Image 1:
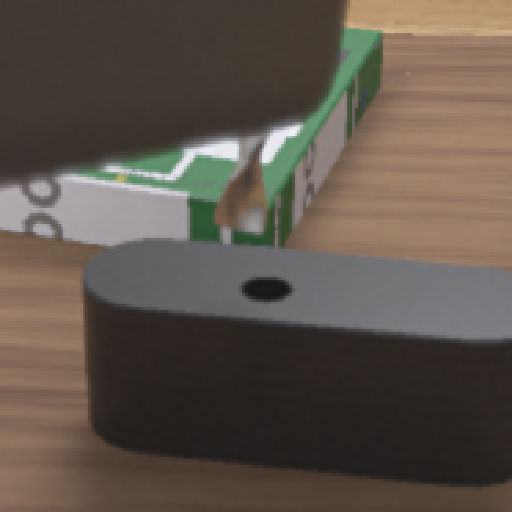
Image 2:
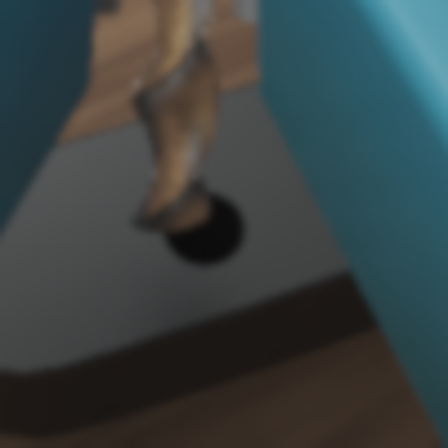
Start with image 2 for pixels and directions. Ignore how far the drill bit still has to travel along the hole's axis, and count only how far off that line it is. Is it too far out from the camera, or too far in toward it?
Too far in toward the camera, 3 mm.
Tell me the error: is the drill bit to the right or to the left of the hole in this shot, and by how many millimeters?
To the left, 3 millimeters
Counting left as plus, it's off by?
3 mm
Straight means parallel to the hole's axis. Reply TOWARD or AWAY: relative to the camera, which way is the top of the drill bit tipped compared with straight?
AWAY
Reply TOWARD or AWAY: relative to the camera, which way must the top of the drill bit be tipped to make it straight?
TOWARD
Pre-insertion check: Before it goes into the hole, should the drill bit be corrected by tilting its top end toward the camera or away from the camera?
Its top end should be tilted 15° toward the camera.
